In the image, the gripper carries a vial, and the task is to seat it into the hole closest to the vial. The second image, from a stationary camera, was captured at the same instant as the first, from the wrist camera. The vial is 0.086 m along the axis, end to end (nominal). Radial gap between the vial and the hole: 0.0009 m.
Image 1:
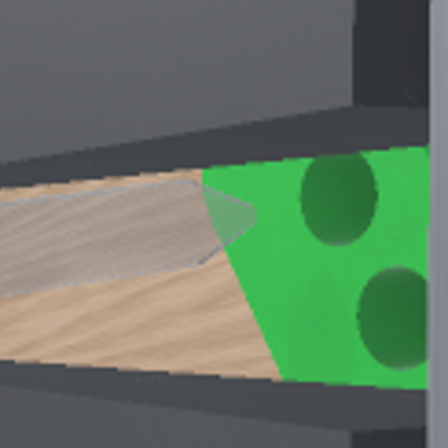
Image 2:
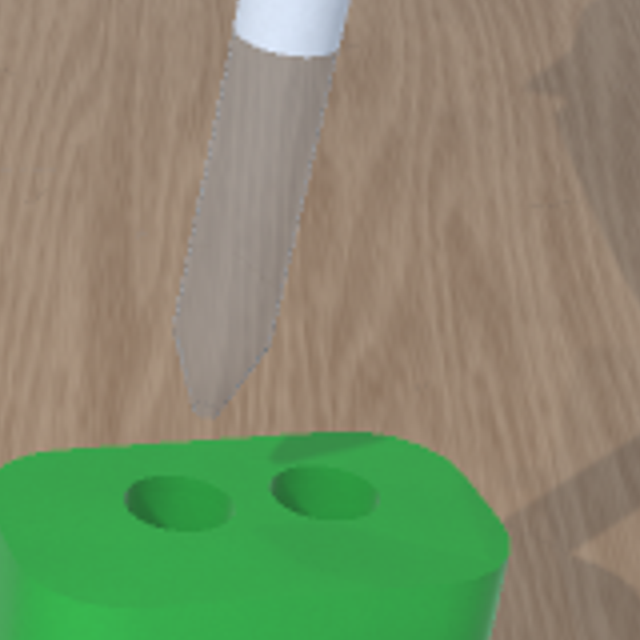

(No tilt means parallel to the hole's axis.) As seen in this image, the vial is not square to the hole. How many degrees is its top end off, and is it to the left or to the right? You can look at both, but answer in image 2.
4 degrees, to the right
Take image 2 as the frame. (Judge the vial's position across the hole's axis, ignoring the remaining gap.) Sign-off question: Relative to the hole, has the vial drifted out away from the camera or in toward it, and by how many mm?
In toward the camera, 1.8 mm
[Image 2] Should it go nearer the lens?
No
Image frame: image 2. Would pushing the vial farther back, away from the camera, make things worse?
No
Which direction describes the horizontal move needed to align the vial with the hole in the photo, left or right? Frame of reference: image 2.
Left
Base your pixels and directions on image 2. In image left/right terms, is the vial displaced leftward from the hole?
No
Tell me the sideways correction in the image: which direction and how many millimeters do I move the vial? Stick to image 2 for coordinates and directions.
Left, 1.5 mm
